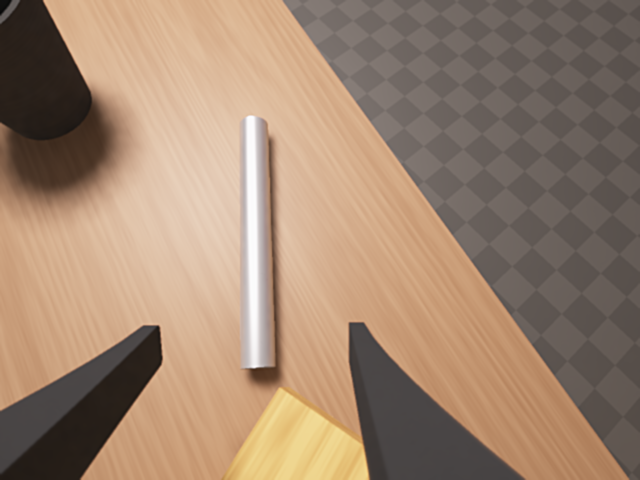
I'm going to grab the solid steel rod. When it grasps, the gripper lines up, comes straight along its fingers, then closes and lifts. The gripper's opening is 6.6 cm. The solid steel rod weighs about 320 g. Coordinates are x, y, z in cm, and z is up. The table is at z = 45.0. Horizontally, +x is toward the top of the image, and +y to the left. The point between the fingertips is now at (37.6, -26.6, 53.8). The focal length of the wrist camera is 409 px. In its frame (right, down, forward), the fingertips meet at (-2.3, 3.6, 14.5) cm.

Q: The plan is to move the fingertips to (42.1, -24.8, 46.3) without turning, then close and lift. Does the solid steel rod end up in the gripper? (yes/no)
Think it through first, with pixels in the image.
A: Open fingertips: (186, 273) and (304, 271)
Their height above the table: 1.3 cm
Way in: clear.
The fingers overlap it by 1.1 cm from their tips.
Width at the pads: 1.8 cm
Once gripped, the pads press on it about 5° from head-on.
Weight: about 320 g
Center of mass: (255, 233)
The pads can hold that.
Answer: yes
